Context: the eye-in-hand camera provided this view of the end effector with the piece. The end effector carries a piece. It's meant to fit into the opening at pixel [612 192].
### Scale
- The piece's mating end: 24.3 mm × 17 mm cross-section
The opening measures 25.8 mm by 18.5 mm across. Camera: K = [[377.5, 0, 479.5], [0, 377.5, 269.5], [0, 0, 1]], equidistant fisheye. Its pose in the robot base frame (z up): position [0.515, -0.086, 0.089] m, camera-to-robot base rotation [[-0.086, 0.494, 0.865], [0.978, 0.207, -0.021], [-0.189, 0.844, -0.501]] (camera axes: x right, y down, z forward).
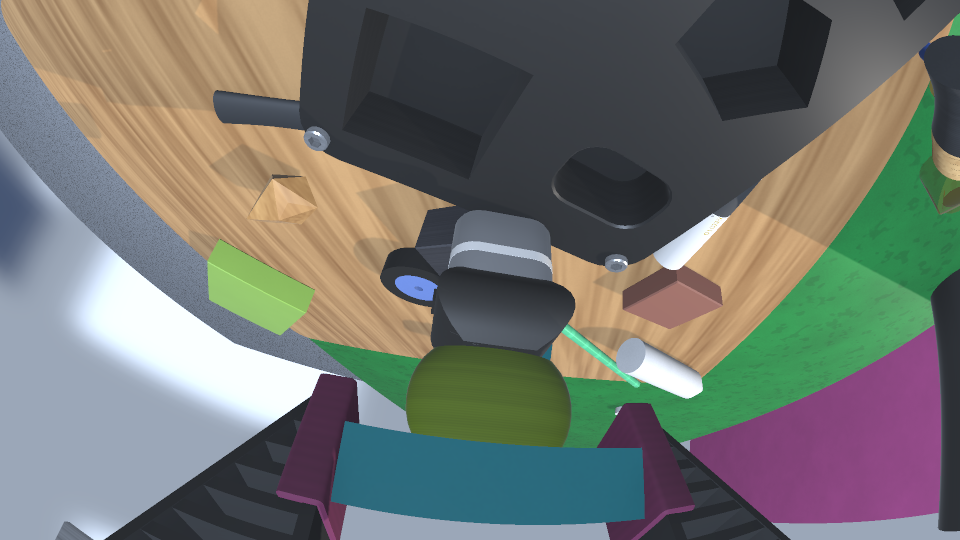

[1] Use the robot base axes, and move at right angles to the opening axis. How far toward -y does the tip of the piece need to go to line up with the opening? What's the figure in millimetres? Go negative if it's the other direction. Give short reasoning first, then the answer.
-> Move to the right ≈ 25.6 mm, along [-0.18, 0.98, 0.00]
Move away from the viewer ≈ -18.1 mm, along [0.98, 0.18, 0.00]
y: 25.6 × 0.98 + -18.1 × 0.18 = 21.8 mm
Answer: -21.8

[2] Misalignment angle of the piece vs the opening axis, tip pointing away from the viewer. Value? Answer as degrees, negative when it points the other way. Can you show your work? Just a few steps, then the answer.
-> If it were straight, the piece would be seen about 54° from end-on
It's seen about 48° from end-on
Its rear end leans 54 - 48 = 6° toward the viewer, so its tip points away from the viewer
Answer: 6

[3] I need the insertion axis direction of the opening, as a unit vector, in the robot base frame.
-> [0.00, 0.00, -1.00]

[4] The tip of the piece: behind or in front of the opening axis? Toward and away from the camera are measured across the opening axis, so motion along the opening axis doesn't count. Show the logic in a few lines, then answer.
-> Tip at (501, 236), opening at (612, 192)
Gap along the axis ≈ 2.2 mm
Pushed straight in, it lands at (502, 229)
Its miss has a component of 49.0 px away from the viewer
Scale that way ≈ 2.71 px/mm
Offset = 49.0 / 2.71 = 18.1 mm
Answer: behind

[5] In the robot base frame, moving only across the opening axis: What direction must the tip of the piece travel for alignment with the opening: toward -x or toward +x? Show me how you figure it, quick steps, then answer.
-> Move to the right ≈ 25.6 mm, along [-0.18, 0.98, 0.00]
Move away from the viewer ≈ -18.1 mm, along [0.98, 0.18, 0.00]
x: 25.6 × -0.18 + -18.1 × 0.98 = -22.3 mm
Answer: -x

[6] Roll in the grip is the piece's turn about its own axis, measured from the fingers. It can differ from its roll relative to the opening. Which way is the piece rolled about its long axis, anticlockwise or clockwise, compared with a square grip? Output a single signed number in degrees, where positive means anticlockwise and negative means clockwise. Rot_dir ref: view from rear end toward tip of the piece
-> 0

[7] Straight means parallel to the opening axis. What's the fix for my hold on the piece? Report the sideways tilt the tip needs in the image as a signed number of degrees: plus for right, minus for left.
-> 7°

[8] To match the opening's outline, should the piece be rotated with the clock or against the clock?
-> with

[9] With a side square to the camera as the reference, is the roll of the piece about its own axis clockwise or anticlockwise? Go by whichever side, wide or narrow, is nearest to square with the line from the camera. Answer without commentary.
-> clockwise

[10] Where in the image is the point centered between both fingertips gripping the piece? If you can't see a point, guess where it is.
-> (488, 428)

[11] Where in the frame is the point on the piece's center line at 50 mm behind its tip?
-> (489, 433)

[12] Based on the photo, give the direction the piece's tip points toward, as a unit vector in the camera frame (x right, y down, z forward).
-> [0.07, -0.80, 0.60]

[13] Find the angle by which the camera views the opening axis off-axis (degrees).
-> 46 degrees

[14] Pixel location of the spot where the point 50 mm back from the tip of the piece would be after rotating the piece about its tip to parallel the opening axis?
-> (460, 433)
